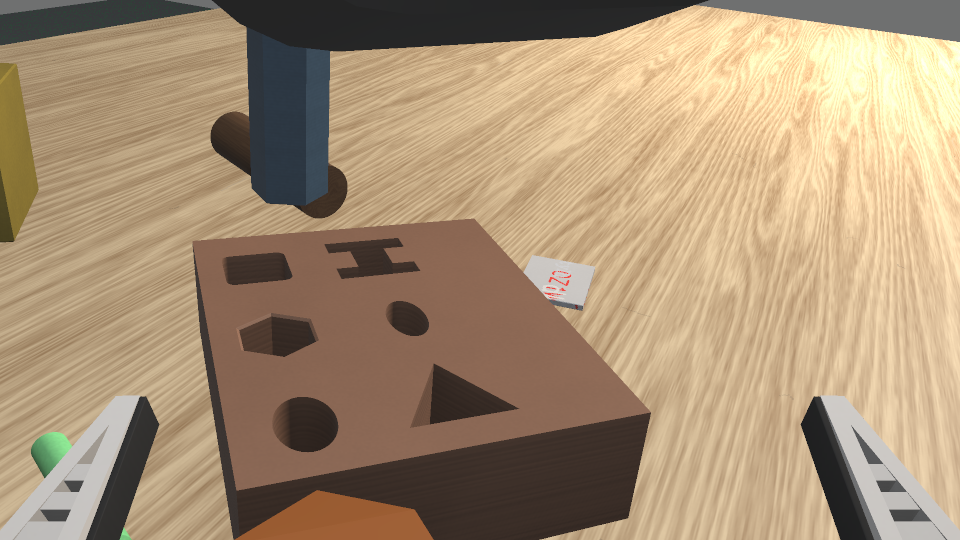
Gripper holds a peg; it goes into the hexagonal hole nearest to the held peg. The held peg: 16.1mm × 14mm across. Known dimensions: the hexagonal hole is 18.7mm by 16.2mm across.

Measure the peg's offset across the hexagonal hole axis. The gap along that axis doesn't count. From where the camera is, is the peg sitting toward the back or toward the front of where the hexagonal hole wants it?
back
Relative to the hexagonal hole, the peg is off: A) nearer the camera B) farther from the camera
B
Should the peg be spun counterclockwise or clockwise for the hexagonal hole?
Clockwise
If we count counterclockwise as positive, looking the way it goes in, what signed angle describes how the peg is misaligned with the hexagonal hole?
14°
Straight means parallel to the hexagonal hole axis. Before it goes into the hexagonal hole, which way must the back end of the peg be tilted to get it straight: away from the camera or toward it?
The back end must be tilted 2° away from the camera.
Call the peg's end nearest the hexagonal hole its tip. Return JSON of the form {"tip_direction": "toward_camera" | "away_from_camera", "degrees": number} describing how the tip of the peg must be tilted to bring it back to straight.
{"tip_direction": "toward_camera", "degrees": 2}
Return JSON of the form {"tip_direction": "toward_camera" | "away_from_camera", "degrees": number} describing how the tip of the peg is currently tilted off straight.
{"tip_direction": "away_from_camera", "degrees": 2}
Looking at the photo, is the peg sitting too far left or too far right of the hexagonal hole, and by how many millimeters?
Too far right, 3.7 mm
